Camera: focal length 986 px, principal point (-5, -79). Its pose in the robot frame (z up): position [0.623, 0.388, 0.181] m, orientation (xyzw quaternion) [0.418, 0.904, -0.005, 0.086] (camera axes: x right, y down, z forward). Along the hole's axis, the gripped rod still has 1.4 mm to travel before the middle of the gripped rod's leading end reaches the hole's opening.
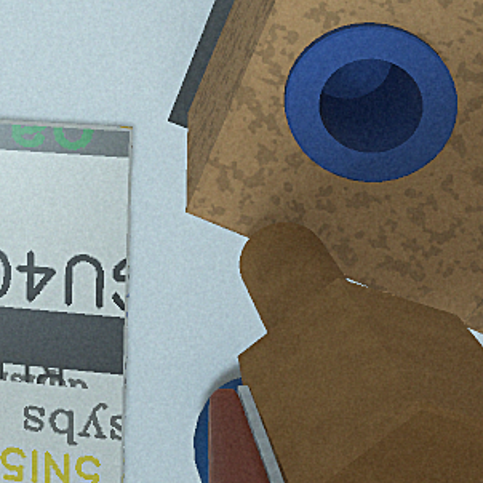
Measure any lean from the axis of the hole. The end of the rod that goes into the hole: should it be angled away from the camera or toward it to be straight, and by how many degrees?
Away from the camera, 4°
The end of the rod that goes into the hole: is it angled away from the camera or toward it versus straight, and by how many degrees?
Toward the camera, 4°
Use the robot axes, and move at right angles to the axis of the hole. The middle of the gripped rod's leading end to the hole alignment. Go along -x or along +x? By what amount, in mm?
-x, 24.7 mm
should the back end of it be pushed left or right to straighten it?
left
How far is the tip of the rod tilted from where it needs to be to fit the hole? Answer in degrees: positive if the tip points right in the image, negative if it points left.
-11°
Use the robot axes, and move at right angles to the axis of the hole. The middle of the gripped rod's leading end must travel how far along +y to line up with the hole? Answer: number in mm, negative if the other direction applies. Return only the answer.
-6.6
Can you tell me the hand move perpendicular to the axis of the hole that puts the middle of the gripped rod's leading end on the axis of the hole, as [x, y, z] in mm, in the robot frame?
[-24.7, -6.6, 2.9]
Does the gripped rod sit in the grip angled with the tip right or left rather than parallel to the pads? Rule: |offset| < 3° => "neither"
neither
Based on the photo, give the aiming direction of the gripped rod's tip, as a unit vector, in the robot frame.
[0.02, -0.19, -0.98]
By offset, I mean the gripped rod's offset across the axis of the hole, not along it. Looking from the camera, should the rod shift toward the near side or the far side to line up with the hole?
Near side
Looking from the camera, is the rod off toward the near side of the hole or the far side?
Far side
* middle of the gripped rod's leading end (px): (283, 263)
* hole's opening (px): (370, 106)
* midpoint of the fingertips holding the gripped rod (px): (368, 407)
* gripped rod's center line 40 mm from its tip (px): (397, 465)
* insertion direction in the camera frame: [0.20, -0.17, 0.97]
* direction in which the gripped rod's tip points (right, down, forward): [0.00, -0.17, 0.99]
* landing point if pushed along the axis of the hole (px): (282, 258)
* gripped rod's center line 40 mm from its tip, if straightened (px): (316, 459)
